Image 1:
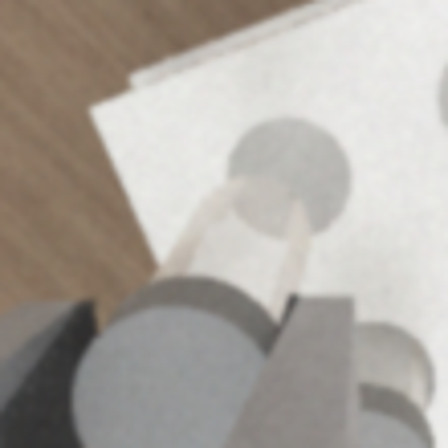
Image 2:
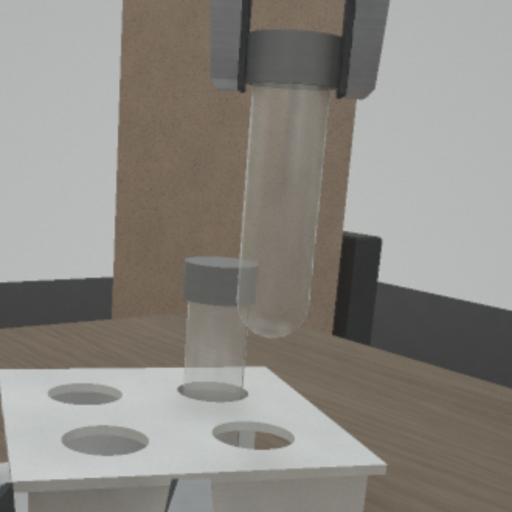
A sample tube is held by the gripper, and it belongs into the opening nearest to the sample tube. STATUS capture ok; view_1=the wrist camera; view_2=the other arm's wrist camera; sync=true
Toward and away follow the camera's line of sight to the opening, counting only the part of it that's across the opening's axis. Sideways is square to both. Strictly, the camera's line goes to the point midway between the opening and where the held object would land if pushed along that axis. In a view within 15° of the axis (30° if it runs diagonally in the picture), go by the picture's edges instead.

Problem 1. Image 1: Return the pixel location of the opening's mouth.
[288, 179]

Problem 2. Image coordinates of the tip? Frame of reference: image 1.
[257, 222]

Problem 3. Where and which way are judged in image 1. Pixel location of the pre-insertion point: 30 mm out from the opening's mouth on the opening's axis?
[267, 230]

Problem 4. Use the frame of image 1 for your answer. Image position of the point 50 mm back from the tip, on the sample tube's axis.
[204, 342]

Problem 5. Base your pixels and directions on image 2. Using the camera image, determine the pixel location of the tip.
[270, 336]

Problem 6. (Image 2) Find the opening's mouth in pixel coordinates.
[253, 434]

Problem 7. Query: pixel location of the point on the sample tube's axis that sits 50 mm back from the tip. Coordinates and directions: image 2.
[288, 121]

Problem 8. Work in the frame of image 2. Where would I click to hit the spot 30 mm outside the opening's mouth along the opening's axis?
[262, 317]

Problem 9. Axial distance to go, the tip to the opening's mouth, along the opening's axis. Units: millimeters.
25.6 mm

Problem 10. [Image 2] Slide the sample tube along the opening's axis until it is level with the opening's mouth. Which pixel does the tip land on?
[261, 435]

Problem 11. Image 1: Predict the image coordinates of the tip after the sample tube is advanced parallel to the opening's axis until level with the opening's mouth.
[275, 179]

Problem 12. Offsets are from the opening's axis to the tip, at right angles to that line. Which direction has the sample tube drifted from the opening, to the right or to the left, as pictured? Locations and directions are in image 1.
It has drifted to the left.

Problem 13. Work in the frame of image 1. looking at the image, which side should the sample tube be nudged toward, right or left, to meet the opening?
right

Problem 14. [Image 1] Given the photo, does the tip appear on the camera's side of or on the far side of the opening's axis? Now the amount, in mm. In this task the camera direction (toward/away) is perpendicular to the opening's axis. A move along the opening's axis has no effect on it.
Far side, 0.9 mm

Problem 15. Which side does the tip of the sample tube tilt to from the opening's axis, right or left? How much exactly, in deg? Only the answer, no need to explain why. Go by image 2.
0 degrees
